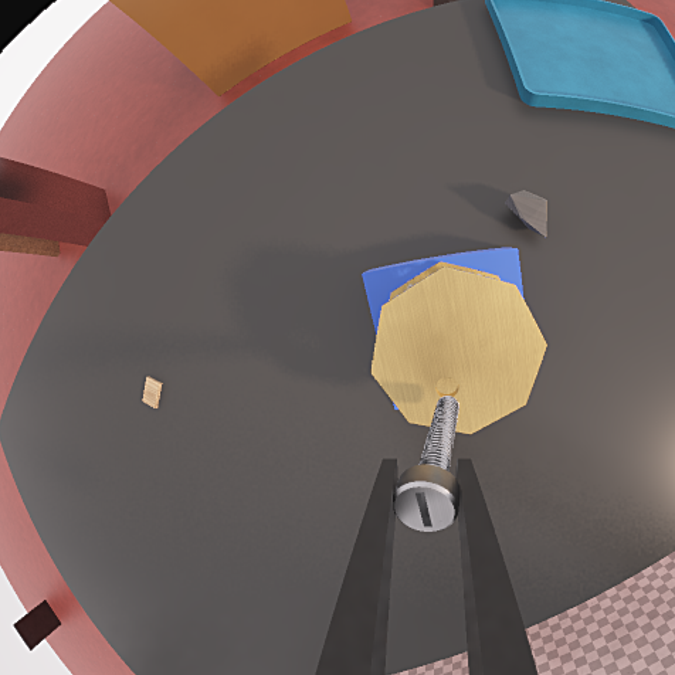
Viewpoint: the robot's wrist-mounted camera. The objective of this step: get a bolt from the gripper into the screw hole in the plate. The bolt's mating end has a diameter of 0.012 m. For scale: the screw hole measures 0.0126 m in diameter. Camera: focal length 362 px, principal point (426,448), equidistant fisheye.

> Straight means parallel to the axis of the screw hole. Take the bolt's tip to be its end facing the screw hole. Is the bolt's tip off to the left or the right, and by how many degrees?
The right, 9°
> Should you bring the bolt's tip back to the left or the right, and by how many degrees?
The left, 9°
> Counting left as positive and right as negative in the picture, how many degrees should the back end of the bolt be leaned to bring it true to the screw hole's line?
-9°
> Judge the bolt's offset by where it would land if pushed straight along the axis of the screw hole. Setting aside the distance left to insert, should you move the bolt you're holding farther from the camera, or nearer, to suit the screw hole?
Nearer
